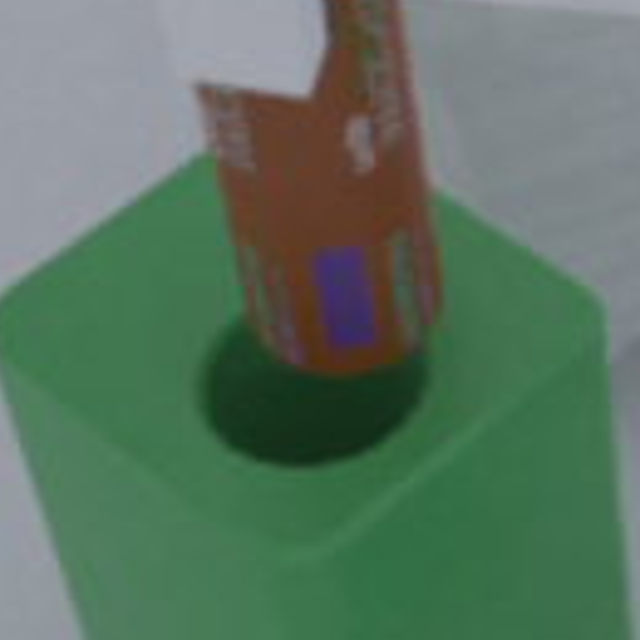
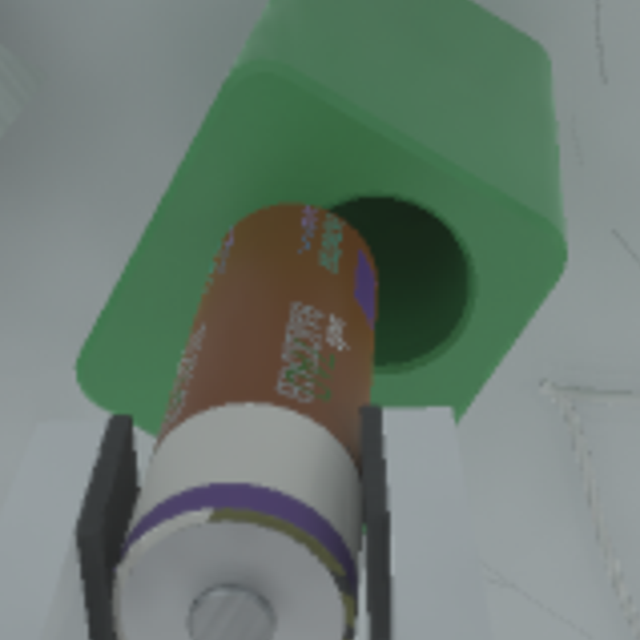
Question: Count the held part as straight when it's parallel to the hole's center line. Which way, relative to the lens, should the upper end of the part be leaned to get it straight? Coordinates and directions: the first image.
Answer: Away from the lens
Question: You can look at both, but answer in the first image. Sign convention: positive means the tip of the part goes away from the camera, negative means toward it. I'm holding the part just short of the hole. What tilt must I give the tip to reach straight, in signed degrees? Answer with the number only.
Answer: -3
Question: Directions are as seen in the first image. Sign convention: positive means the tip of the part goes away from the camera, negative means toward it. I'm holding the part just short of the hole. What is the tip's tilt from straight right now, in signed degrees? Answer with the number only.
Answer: 3
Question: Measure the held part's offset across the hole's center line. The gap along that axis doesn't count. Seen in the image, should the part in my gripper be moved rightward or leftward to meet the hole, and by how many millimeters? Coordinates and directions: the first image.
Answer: Leftward, 4.4 mm
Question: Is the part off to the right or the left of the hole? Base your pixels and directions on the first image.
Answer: It's off to the right.
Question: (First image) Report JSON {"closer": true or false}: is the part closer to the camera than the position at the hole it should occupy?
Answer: {"closer": false}
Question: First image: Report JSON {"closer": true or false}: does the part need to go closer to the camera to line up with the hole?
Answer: {"closer": true}
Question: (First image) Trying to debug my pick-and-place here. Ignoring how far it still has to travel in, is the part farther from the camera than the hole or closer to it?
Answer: Farther
